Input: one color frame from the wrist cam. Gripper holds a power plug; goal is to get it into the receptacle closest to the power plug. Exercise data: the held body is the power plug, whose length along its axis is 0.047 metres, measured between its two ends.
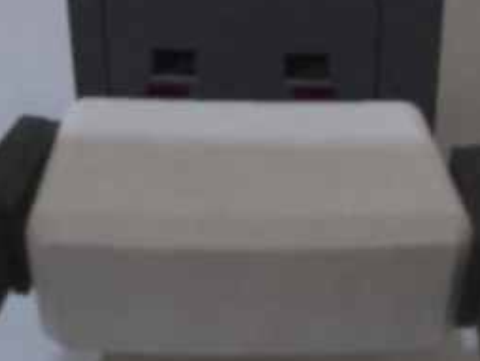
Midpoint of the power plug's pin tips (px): [240, 96]
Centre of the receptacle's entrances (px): [240, 67]
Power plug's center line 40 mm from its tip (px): [249, 262]
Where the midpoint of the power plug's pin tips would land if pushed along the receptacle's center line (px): [246, 66]

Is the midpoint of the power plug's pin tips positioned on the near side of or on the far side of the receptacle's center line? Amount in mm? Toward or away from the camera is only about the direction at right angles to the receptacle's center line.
0 mm

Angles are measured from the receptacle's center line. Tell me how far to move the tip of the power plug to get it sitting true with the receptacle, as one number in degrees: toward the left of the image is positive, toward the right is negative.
-6.5°

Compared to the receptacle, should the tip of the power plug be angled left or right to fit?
Right.

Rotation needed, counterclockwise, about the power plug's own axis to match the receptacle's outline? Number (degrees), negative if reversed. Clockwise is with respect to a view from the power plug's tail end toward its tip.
2.3

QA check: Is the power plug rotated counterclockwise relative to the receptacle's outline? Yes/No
No
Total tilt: 6.6 deg
